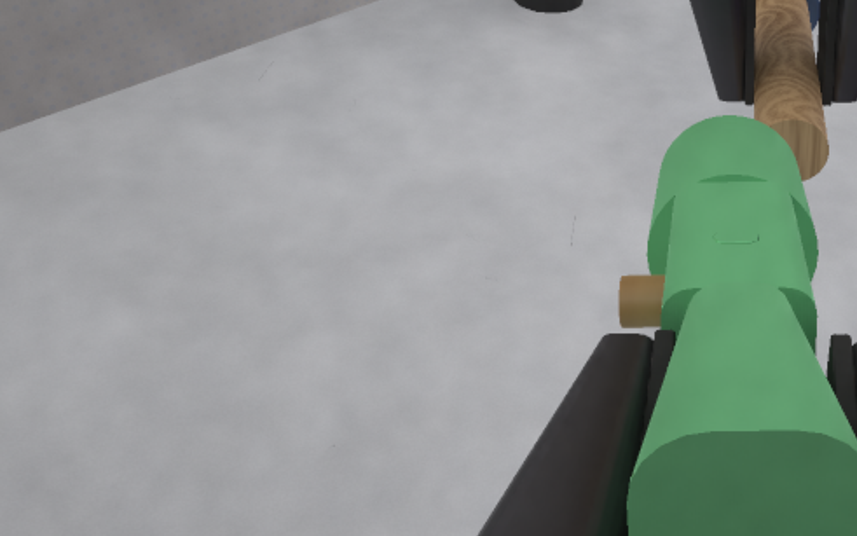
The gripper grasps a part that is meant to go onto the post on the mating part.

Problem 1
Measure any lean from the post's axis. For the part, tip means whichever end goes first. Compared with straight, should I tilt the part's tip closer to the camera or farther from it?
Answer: Closer to the camera.

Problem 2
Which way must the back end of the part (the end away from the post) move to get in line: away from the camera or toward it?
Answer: Away from the camera

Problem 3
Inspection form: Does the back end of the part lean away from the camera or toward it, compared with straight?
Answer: The back end leans 12° toward the camera.

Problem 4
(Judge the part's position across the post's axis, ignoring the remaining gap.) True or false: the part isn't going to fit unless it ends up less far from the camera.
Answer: False

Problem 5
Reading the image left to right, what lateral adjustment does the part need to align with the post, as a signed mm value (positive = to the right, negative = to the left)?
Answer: +8.7 mm

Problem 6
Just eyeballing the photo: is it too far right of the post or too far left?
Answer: It's too far left.

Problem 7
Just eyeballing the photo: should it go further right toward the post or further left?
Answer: It should go further right.

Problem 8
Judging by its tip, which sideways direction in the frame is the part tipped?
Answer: Left

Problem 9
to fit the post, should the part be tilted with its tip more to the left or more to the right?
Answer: right
